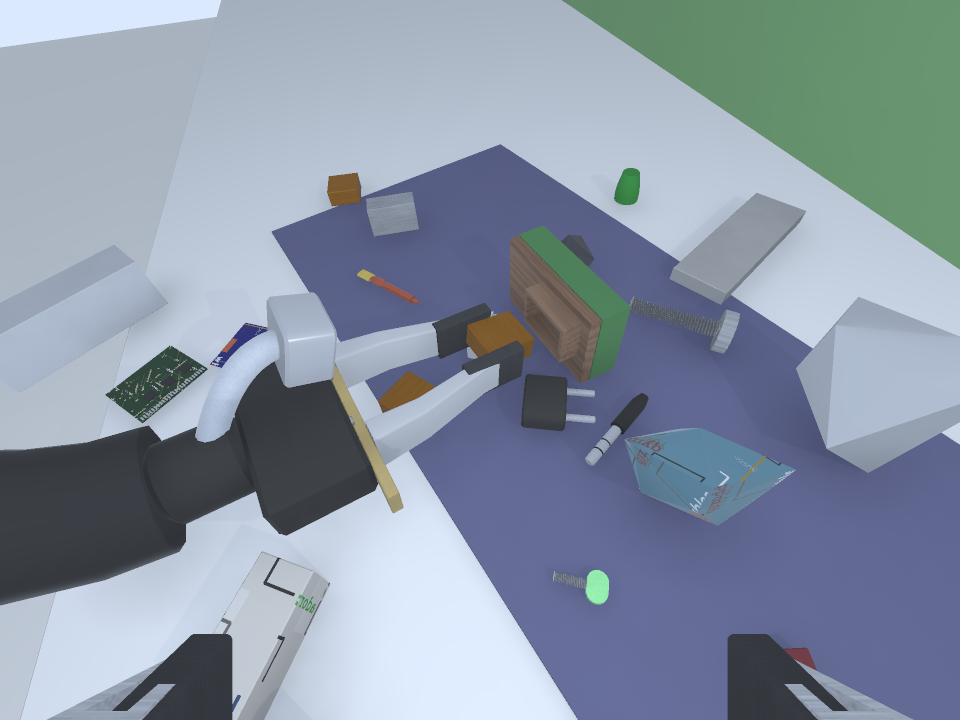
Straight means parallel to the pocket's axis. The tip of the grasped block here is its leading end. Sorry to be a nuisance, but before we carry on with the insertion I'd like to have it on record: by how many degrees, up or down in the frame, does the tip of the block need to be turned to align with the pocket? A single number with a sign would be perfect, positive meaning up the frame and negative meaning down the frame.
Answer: +2.9°
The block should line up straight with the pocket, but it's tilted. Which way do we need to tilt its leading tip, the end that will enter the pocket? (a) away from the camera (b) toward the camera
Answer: b
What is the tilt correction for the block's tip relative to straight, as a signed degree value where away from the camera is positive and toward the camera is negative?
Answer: -9.0°
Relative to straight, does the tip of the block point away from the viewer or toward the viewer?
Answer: away
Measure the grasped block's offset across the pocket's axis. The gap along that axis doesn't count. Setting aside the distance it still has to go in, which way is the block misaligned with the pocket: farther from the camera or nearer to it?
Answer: Farther
